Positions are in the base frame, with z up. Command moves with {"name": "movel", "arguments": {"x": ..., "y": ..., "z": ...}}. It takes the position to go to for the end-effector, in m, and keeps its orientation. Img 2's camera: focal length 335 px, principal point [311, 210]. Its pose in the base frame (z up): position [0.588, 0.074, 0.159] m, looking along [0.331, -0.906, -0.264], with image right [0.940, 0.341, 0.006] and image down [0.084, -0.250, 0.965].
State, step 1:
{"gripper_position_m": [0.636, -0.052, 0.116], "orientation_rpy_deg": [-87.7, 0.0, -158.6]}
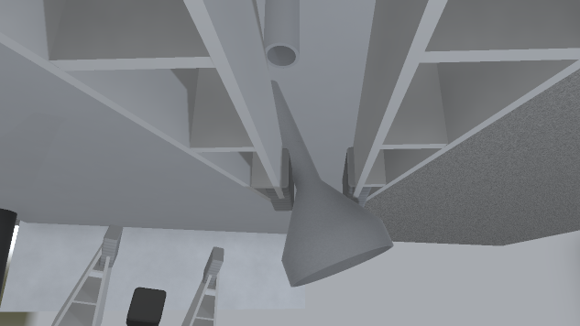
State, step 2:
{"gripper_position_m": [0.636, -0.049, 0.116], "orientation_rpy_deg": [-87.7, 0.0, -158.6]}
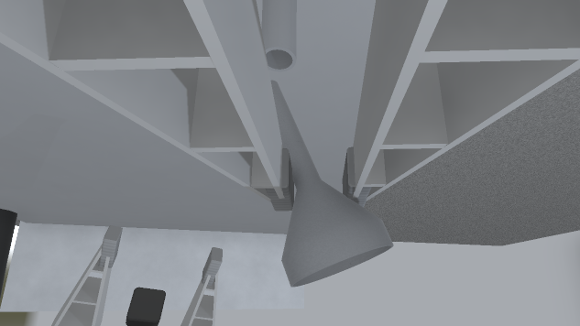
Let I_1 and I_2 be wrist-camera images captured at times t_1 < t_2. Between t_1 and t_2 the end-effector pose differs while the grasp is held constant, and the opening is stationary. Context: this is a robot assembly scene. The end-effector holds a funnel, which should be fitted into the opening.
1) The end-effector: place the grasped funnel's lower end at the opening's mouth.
{"name": "movel", "arguments": {"x": 0.640, "y": -0.049, "z": 0.101}}
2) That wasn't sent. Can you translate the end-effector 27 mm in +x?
{"name": "movel", "arguments": {"x": 0.663, "y": -0.049, "z": 0.116}}
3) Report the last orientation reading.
[-87.7, 0.0, -158.6]
